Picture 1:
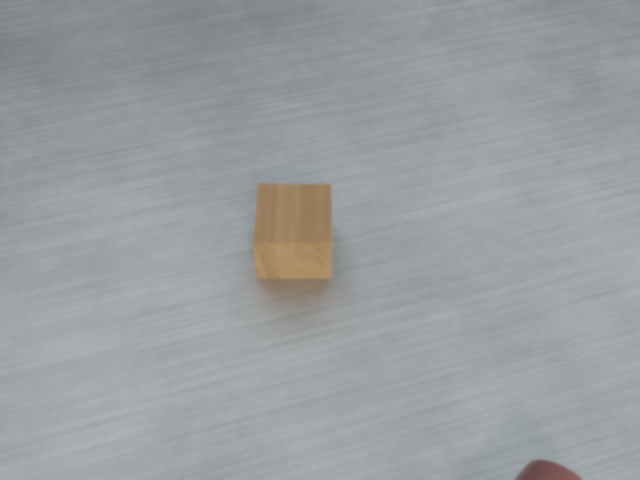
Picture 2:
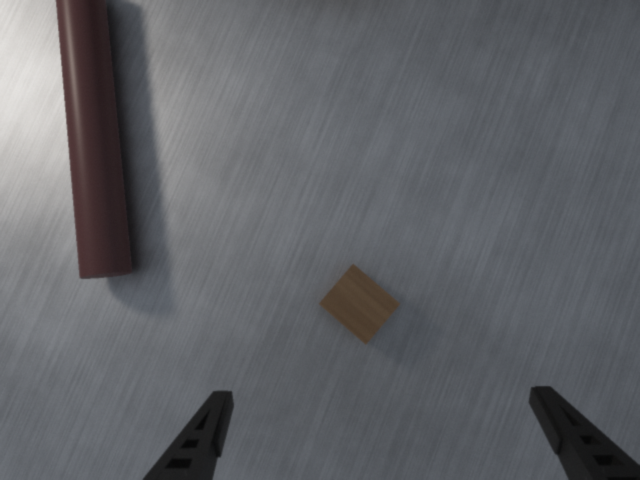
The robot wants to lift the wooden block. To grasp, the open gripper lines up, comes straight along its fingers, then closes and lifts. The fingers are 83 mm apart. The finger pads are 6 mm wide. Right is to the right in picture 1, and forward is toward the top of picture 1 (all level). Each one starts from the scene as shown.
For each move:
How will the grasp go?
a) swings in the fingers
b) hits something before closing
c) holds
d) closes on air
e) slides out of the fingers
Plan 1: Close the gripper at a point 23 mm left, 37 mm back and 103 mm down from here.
e
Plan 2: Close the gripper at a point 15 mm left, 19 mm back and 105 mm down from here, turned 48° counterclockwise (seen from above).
c
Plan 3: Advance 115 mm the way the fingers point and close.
d
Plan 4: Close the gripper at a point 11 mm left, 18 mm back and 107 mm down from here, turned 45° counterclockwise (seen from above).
c
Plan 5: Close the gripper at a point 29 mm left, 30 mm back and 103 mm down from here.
e
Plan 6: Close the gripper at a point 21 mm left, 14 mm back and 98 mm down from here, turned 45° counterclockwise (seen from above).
c
